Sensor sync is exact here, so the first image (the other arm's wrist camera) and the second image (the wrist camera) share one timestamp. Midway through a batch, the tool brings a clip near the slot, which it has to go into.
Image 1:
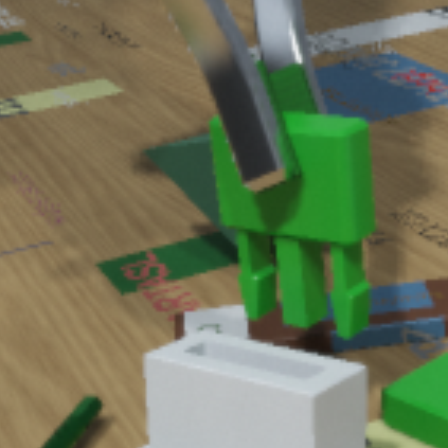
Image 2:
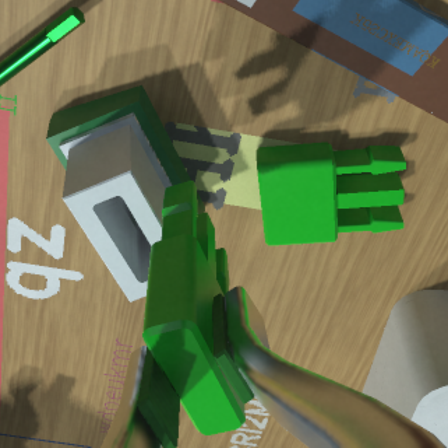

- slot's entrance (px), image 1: (254, 359)
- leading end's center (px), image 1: (306, 321)
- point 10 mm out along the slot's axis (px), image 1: (253, 311)
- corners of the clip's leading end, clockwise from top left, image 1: (245, 317), (266, 304), (369, 324), (349, 338)
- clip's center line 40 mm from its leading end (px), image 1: (287, 132)
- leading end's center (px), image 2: (197, 222)
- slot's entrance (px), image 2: (130, 241)
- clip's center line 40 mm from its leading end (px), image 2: (196, 371)
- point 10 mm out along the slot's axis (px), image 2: (131, 270)
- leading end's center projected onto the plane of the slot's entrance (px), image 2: (195, 214)
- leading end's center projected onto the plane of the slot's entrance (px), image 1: (306, 334)
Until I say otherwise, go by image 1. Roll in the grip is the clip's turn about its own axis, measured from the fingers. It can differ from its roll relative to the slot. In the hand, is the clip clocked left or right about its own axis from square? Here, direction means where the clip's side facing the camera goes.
left
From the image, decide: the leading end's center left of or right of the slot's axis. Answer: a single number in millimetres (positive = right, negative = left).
+11
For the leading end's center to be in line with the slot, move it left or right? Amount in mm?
left, 11 mm
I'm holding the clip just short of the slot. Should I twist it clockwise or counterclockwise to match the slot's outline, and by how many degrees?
Counterclockwise, 2 degrees.
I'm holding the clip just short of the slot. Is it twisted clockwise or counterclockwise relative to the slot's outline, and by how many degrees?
Clockwise, 2 degrees.
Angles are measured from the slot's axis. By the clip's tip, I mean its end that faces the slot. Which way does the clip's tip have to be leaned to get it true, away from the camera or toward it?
Toward
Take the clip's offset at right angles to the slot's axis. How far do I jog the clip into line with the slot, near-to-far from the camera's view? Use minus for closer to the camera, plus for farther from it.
-15 mm
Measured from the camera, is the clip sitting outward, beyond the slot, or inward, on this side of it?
Outward
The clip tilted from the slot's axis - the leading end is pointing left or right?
right
